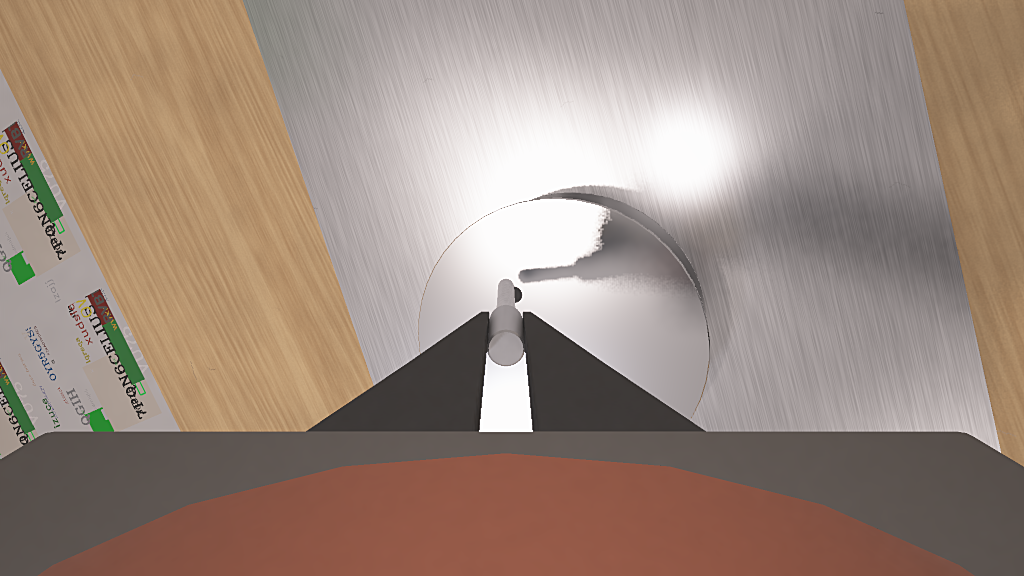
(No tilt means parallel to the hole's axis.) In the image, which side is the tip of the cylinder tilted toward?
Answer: Left

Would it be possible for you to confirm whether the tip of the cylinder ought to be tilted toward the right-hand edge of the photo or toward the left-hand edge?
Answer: It ought to be tilted toward the right-hand edge.

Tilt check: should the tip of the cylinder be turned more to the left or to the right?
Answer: right

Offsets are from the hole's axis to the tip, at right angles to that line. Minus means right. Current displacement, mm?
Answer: -0.8 mm

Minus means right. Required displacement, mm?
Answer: 0.8 mm

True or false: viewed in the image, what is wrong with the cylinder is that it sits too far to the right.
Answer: True

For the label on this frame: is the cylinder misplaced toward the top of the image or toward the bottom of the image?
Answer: Top

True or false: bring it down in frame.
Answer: True

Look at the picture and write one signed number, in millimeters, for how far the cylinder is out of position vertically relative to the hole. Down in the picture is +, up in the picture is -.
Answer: -6.5 mm
